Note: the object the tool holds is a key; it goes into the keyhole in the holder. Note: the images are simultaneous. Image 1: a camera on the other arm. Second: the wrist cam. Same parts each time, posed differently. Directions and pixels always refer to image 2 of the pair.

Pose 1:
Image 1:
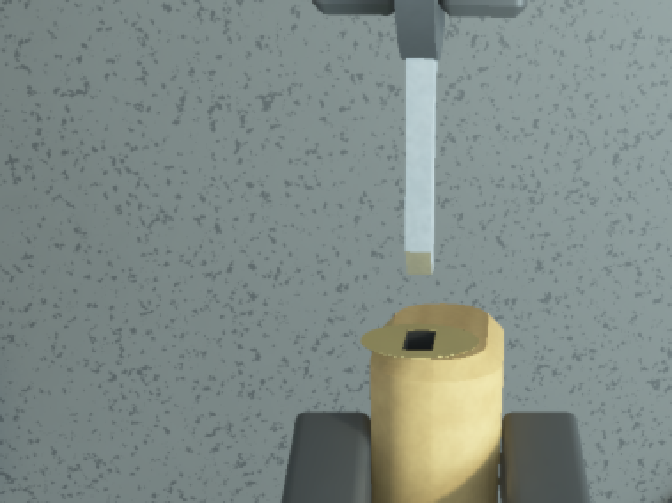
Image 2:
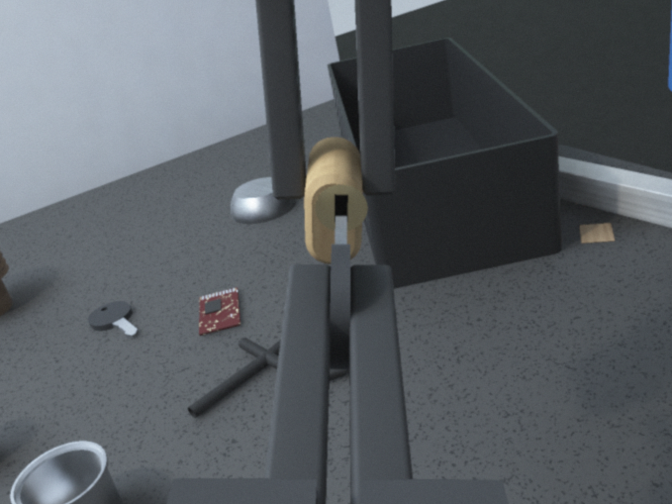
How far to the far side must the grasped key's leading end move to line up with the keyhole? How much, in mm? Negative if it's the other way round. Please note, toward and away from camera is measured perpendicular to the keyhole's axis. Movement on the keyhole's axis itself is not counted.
0
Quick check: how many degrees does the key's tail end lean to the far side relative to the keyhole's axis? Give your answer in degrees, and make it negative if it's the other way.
0
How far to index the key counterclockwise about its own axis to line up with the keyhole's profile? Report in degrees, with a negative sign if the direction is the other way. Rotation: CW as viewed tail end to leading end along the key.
0
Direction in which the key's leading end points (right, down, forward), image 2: [-0.01, -0.57, 0.82]

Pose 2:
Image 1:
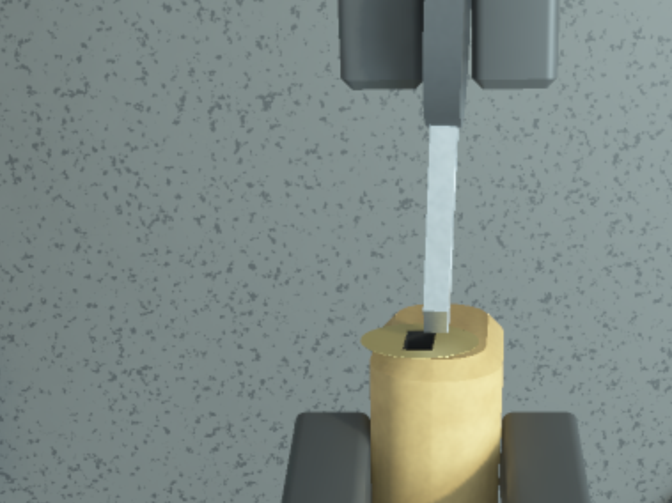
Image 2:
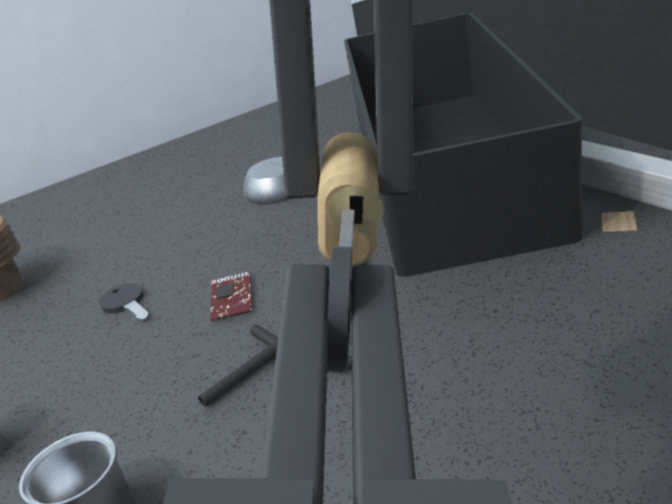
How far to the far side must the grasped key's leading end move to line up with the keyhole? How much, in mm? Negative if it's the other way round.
-1
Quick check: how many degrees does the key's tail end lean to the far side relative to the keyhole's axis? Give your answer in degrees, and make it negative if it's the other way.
3
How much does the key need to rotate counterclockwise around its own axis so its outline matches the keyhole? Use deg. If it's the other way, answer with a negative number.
0
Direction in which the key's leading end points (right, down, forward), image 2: [0.04, -0.63, 0.77]

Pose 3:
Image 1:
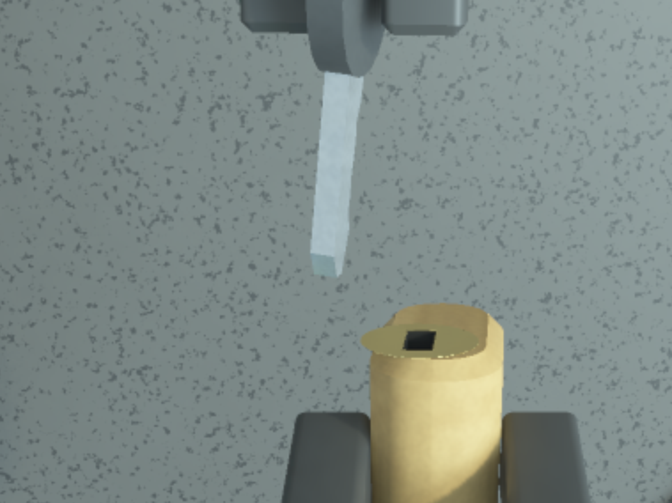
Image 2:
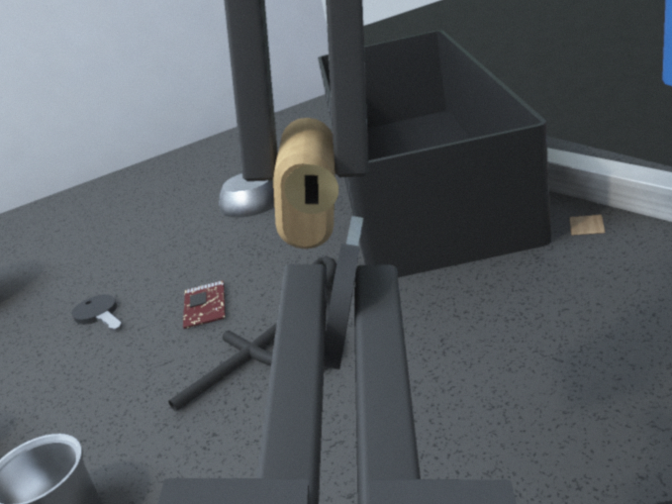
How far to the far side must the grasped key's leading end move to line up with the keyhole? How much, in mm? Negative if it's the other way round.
-6
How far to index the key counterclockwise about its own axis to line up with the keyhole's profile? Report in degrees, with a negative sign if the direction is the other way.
6
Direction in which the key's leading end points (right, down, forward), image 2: [0.10, -0.56, 0.82]

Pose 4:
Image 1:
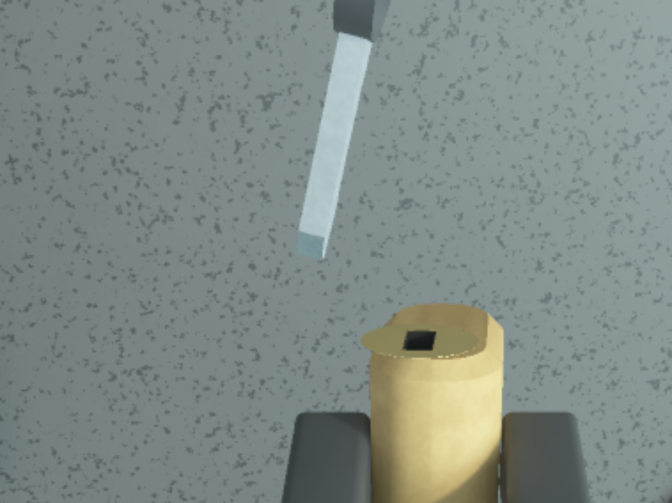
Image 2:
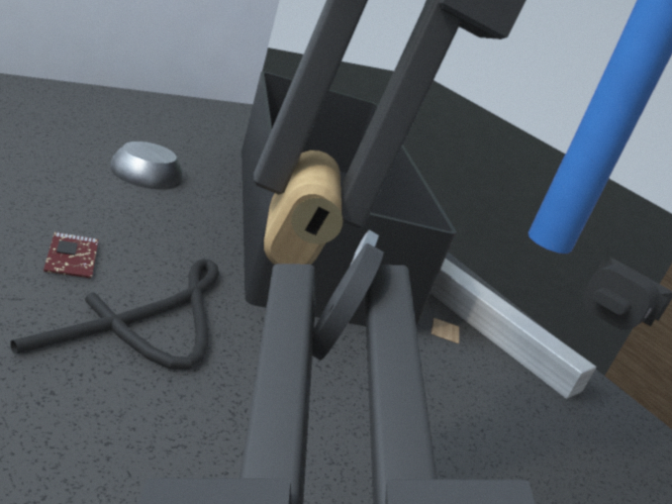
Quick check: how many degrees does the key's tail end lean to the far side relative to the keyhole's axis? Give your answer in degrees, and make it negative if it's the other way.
-7
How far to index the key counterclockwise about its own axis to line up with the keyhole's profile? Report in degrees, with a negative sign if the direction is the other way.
-1
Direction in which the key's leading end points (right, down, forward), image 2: [0.16, -0.42, 0.89]

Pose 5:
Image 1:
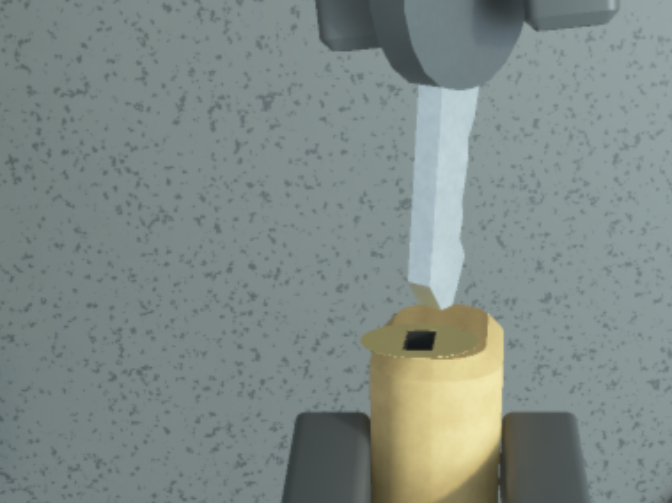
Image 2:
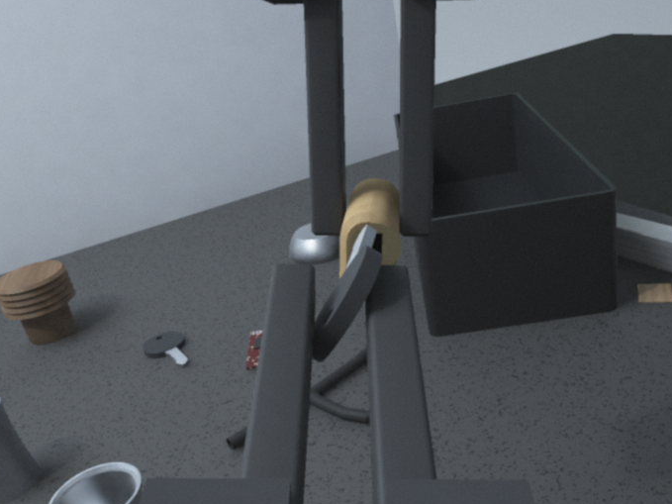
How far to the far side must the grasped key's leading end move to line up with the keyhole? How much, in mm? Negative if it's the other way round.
6
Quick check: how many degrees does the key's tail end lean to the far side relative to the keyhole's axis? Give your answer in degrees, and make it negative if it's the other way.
-1
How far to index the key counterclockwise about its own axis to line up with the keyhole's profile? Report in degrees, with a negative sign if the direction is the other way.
29
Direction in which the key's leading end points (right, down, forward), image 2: [0.15, -0.48, 0.87]
